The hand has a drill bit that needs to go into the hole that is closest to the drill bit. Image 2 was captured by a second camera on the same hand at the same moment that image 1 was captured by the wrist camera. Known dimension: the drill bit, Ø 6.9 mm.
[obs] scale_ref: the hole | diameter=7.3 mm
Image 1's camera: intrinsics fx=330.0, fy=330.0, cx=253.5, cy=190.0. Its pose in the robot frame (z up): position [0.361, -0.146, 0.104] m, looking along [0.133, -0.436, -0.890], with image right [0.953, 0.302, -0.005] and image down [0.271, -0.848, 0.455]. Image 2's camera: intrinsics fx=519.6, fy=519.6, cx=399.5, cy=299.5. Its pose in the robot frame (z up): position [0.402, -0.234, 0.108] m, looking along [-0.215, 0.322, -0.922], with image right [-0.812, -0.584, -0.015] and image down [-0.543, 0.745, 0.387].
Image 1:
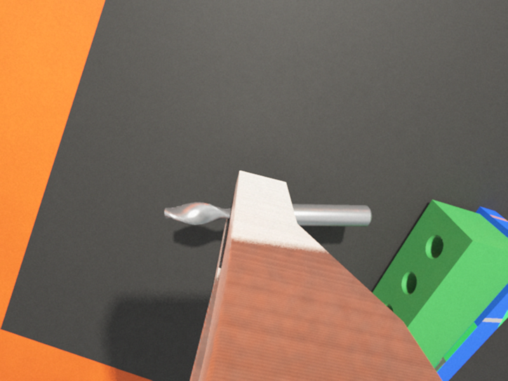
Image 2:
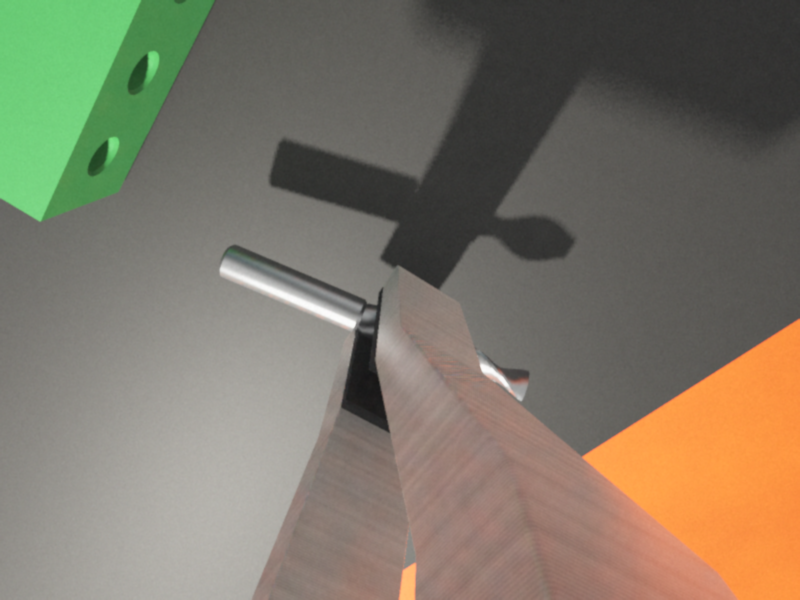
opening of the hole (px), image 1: (434, 246)
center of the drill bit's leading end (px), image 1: (367, 215)
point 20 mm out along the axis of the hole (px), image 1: (381, 231)
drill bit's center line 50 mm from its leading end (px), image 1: (212, 213)
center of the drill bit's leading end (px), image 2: (225, 259)
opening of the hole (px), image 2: (103, 156)
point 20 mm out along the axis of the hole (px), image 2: (202, 220)
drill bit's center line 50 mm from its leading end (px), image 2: (461, 358)
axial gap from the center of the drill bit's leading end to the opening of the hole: 27.1 mm
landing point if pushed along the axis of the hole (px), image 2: (94, 176)
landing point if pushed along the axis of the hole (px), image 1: (441, 236)
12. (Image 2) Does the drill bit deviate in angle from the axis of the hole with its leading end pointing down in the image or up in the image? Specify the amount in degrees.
down, 10 deg
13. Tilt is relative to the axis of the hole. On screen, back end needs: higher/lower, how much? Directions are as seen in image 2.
Lower, 10°
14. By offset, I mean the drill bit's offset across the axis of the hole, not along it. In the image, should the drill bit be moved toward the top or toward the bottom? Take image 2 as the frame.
Top
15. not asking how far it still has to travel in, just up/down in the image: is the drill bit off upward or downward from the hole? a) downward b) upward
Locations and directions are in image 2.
a
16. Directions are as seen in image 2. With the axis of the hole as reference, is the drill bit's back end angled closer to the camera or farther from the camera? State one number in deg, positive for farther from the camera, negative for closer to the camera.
-11
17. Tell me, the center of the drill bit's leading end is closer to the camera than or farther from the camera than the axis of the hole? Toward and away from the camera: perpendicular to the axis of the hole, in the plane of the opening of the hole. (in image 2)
farther
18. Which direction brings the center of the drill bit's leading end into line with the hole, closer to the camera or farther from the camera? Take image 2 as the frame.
closer
